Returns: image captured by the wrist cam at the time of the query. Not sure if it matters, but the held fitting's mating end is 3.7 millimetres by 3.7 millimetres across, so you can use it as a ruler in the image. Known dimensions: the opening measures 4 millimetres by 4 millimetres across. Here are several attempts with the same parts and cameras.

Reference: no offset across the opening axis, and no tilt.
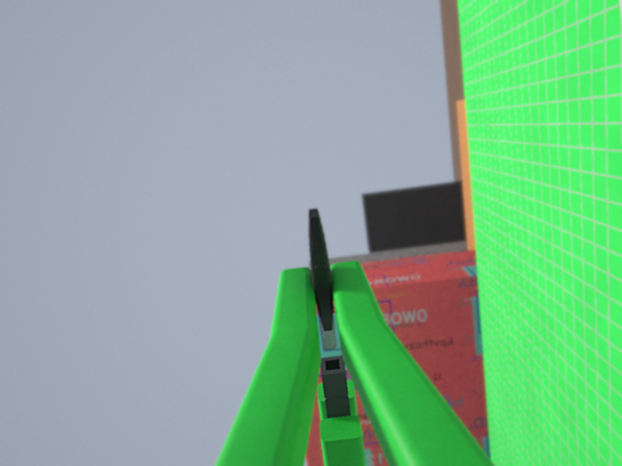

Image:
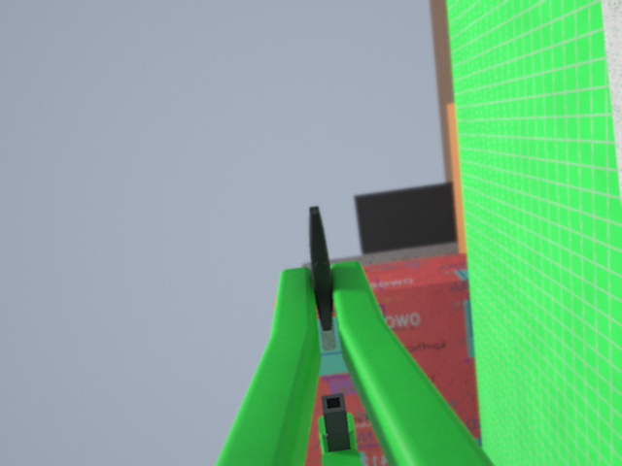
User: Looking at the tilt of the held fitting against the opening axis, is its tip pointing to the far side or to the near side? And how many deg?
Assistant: Near side, 3 degrees
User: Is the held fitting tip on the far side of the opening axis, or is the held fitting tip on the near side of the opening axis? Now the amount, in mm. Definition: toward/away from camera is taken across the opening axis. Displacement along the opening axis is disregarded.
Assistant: Near side, 2.0 mm
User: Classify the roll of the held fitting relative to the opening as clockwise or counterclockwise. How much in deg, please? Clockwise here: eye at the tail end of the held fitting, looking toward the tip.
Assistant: Clockwise, 1 degree

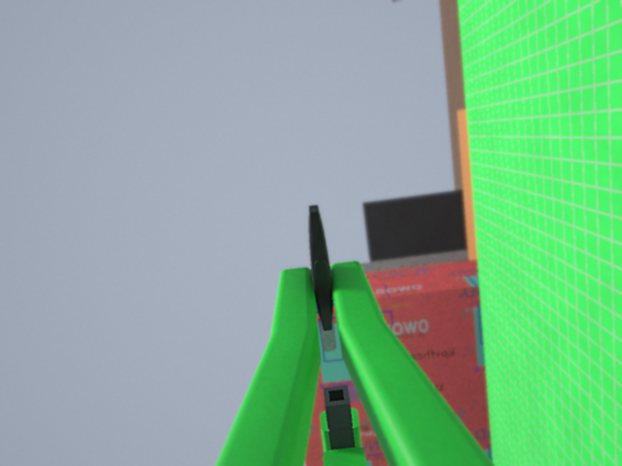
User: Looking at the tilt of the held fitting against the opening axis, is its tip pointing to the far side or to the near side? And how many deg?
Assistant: Near side, 3 degrees
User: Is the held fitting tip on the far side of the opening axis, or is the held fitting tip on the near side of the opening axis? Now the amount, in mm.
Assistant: Far side, 5.2 mm
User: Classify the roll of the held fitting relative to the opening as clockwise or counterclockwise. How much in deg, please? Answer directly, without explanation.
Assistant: 0 degrees
